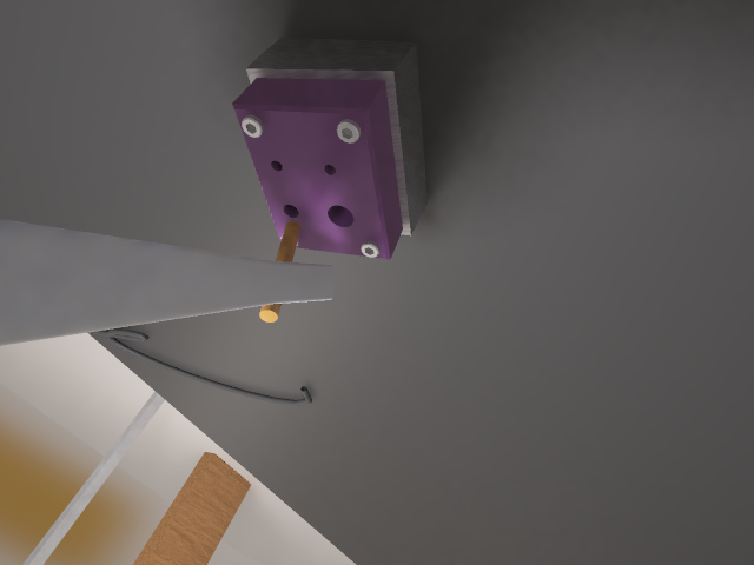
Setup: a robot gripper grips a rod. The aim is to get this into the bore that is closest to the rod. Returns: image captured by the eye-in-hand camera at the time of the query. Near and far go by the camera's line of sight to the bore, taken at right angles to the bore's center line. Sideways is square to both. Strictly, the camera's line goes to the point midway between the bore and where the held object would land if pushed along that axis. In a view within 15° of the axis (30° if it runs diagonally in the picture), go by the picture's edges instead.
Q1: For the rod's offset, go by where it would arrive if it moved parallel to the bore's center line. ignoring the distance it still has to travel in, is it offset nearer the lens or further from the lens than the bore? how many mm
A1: further from the lens, 3 mm

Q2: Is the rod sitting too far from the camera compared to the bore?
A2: Yes

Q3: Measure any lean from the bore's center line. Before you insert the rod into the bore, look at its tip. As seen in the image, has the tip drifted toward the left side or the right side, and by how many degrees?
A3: The left side, 10 degrees

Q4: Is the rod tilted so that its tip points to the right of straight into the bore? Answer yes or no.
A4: no

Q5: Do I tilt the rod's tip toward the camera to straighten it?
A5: Yes.

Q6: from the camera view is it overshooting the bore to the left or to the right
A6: to the right

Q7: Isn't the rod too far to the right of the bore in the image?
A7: Yes

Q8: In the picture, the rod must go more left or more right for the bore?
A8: More left
